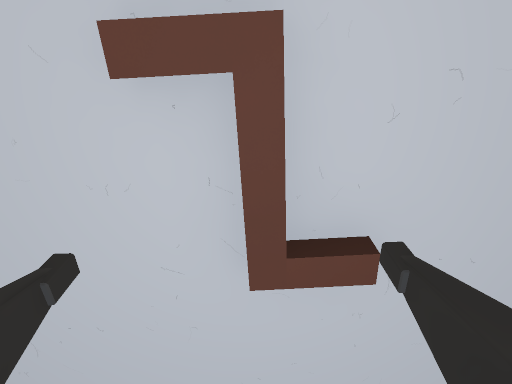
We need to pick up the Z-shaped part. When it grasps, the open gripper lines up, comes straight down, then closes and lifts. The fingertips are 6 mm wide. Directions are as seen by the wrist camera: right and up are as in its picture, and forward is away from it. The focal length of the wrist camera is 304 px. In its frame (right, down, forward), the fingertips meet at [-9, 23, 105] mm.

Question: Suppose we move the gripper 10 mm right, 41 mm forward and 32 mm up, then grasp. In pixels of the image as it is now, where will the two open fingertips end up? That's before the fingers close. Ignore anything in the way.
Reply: [149, 176] and [366, 169]

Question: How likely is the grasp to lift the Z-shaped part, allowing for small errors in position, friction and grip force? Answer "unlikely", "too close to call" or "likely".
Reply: likely
